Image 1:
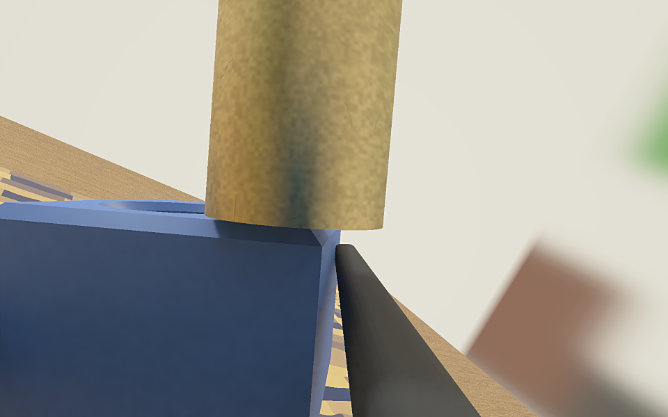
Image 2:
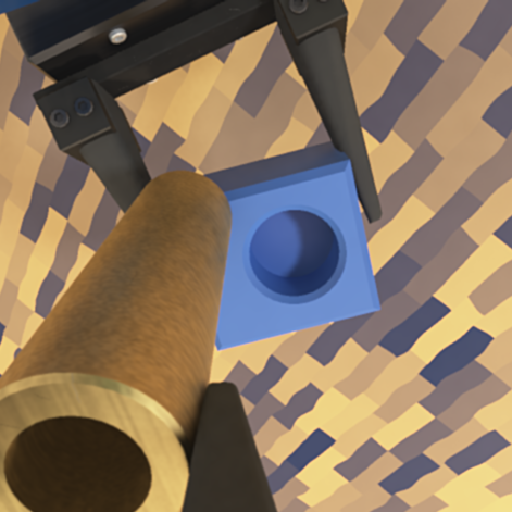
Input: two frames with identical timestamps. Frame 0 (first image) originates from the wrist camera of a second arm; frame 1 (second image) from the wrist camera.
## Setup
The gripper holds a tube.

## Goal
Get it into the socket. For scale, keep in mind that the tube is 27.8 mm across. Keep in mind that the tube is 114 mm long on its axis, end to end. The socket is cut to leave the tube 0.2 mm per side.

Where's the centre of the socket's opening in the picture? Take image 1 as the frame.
[184, 207]
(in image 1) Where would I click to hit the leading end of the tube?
[295, 219]
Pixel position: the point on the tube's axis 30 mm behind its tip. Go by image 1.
[310, 29]
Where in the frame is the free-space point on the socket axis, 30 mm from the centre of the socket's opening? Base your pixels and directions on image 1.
[192, 68]
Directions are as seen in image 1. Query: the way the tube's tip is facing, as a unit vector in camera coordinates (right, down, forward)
[-0.08, 1.00, 0.04]
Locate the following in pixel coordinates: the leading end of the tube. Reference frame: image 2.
[184, 218]
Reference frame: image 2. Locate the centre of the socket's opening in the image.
[294, 256]
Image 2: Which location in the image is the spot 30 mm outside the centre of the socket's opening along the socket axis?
[301, 293]
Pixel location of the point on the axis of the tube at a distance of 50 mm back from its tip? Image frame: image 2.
[158, 280]
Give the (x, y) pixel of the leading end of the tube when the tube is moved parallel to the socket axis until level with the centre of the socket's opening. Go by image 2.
[185, 217]
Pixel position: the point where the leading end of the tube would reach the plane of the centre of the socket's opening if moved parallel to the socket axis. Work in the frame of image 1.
[295, 226]
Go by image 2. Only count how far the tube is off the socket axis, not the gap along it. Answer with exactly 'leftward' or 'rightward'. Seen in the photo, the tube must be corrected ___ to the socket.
rightward
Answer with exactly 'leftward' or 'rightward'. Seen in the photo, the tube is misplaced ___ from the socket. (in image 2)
leftward
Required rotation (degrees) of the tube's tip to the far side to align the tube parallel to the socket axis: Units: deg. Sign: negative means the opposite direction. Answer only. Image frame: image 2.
0.6
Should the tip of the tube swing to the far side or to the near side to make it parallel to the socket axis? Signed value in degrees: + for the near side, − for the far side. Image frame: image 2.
-0.6
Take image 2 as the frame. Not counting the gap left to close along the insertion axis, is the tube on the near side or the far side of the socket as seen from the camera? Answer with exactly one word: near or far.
near
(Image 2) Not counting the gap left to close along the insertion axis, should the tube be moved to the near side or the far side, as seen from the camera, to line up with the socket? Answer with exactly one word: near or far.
far
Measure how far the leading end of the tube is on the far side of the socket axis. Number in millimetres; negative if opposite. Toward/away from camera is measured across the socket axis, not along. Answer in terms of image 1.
-28.6
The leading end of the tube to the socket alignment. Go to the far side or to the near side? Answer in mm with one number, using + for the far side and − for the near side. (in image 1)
28.6
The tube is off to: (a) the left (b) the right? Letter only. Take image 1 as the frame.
b
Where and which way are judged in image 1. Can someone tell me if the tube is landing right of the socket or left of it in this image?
It's landing right of it.
